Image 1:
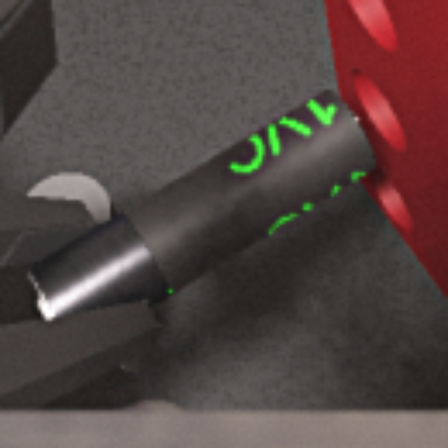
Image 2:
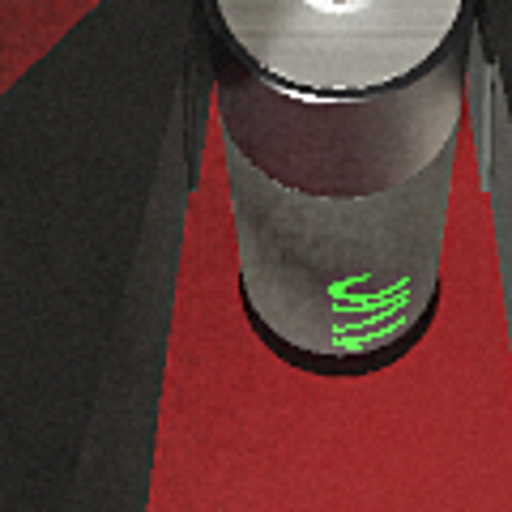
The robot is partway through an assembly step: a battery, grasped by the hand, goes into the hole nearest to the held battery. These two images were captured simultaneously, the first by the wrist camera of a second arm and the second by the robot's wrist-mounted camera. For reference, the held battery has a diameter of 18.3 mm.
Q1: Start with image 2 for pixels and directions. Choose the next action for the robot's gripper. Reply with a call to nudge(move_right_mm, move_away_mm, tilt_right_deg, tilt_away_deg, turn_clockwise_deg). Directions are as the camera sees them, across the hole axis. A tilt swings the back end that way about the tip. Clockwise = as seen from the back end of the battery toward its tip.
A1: nudge(0.0, 0.1, 0, 0, 0)
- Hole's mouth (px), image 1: (379, 111)
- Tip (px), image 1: (352, 127)
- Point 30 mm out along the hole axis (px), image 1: (247, 191)
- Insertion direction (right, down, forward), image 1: [0.81, -0.49, 0.32]
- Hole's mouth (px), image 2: (340, 278)
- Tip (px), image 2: (339, 259)
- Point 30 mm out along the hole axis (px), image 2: (340, 175)
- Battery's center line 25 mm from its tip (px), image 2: (339, 171)
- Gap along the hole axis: 6.4 mm
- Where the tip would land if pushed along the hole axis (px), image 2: (340, 279)
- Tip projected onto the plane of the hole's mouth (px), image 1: (379, 111)
